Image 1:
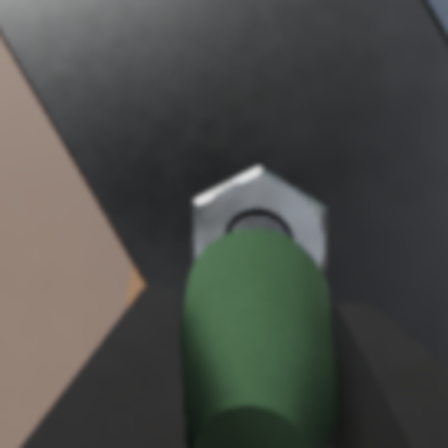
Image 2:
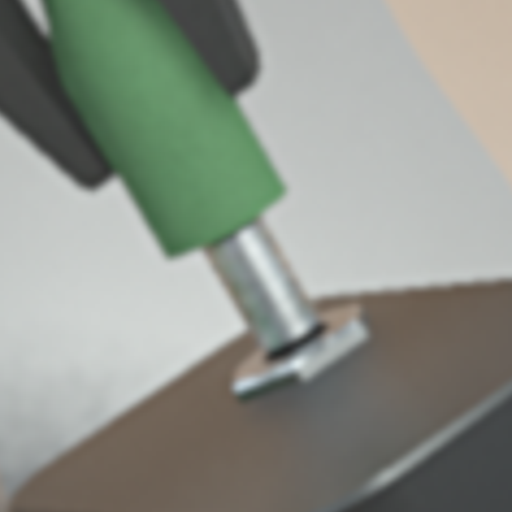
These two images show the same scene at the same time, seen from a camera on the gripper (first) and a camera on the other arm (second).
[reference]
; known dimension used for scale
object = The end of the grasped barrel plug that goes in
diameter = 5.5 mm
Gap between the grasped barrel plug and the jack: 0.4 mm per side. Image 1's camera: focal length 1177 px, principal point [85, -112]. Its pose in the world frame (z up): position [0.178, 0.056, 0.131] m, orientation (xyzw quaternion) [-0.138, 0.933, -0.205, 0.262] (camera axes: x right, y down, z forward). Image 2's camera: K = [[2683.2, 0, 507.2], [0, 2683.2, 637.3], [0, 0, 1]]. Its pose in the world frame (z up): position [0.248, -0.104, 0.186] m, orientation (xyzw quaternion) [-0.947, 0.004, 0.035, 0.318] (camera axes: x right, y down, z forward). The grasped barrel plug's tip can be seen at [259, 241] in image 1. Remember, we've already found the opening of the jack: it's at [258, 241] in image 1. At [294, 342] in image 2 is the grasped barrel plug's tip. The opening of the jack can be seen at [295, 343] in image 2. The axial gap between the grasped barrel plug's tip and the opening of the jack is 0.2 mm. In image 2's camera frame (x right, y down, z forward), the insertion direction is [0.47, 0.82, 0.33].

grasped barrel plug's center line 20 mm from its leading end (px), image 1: [255, 351]
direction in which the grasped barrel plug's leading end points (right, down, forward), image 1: [0.16, -0.10, 0.98]
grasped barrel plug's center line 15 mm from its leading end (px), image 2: [201, 179]
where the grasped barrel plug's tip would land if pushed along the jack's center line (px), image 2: [295, 343]
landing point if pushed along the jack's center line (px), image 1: [259, 240]
